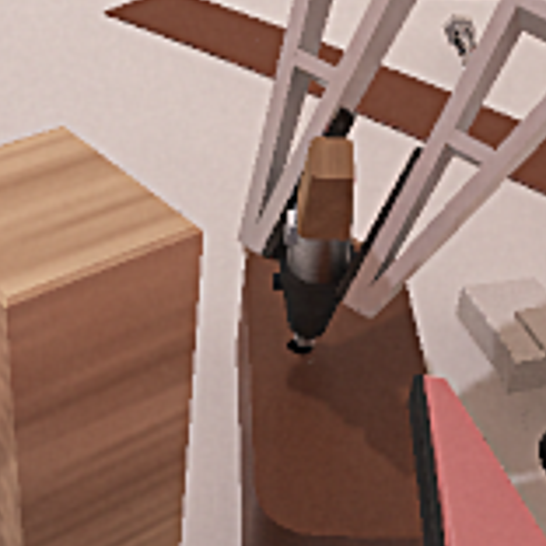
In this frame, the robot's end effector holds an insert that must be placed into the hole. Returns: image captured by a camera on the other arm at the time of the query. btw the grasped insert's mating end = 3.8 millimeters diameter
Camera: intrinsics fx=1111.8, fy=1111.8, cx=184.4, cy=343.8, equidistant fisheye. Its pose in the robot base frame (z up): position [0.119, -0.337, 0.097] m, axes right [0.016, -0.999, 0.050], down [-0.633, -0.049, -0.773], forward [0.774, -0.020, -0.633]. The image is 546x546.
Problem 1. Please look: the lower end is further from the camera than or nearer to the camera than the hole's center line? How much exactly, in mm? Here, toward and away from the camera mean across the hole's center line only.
1.5 mm further
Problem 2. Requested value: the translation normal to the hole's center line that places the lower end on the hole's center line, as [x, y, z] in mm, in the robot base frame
[-1.4, 0.9, 0.0]
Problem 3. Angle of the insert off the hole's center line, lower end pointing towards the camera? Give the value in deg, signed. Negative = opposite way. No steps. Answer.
-22
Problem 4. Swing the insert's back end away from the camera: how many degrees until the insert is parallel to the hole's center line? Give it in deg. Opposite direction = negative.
22
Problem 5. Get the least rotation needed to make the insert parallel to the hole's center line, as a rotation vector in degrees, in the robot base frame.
[3, 22, 0]
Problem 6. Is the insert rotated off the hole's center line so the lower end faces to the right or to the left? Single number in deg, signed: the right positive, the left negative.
0
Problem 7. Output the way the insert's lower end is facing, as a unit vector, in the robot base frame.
[0.37, -0.06, -0.93]
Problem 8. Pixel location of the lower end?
(305, 337)
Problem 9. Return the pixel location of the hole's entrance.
(300, 346)
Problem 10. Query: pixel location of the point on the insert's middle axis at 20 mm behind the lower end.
(315, 272)
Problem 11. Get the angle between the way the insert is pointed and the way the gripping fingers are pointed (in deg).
55
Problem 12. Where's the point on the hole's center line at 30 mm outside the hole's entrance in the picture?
(322, 192)
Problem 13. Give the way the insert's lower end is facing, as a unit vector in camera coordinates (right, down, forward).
[0.02, 0.49, 0.87]
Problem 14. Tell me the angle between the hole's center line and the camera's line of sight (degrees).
51
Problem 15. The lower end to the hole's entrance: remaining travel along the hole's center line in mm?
0.8 mm
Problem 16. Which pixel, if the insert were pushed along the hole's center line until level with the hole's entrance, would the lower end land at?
(305, 341)
